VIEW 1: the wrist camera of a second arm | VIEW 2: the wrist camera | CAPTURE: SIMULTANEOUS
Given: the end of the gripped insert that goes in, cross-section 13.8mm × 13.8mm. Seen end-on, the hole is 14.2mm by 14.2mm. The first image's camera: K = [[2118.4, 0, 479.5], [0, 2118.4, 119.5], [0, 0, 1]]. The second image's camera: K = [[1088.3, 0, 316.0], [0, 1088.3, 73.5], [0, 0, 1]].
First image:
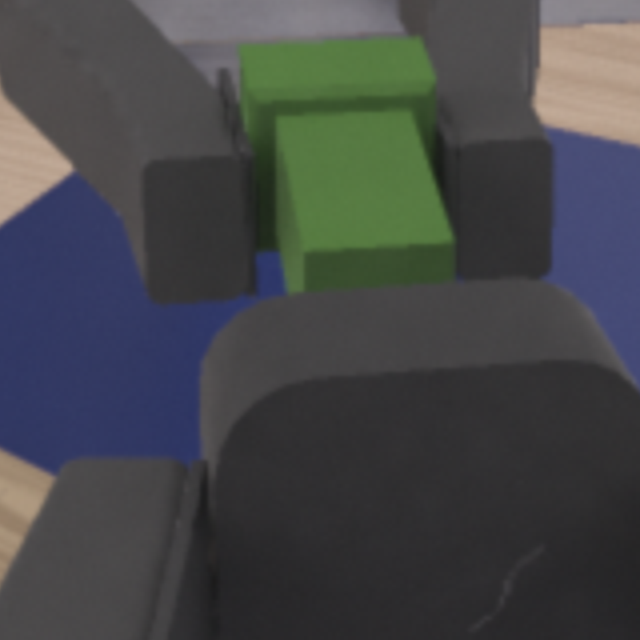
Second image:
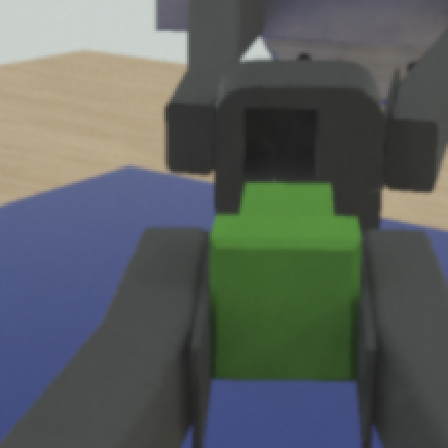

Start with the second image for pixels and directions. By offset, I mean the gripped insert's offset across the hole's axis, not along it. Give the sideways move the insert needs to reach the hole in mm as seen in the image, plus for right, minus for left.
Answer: -2 mm
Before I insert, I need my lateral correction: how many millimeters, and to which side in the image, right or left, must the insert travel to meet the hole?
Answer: 2 mm, left
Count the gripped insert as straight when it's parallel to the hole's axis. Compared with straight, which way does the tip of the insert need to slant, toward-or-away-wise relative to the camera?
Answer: Toward the camera
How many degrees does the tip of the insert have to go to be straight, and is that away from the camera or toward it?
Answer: 10°, toward the camera
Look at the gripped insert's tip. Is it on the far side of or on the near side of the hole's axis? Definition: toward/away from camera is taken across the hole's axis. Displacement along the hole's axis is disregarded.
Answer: far side
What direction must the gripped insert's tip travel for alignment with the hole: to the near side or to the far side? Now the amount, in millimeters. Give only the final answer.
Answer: 3 mm to the near side
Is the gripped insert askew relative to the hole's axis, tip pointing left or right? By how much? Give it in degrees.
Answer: 1° right
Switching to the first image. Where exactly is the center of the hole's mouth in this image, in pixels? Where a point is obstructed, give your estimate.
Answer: [450, 416]
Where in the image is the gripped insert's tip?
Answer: [378, 311]
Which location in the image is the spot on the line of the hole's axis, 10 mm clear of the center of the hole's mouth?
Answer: [429, 364]
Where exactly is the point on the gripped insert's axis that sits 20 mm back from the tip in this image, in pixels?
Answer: [351, 204]
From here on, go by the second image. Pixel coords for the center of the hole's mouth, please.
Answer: [280, 143]
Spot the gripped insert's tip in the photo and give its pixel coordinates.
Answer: [287, 224]
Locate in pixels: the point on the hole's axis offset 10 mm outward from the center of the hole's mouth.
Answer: [279, 164]
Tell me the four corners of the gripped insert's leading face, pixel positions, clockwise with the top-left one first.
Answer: [245, 182], [330, 184], [328, 265], [245, 264]
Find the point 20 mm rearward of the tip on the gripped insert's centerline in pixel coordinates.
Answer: [286, 264]
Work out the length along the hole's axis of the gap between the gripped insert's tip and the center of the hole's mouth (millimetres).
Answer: 28
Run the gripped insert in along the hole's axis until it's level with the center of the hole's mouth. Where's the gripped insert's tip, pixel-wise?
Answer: [288, 156]
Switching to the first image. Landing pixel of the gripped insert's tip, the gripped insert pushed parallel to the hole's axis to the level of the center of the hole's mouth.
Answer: [430, 447]
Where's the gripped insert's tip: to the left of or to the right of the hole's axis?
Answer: left
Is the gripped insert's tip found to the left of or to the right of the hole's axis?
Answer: left
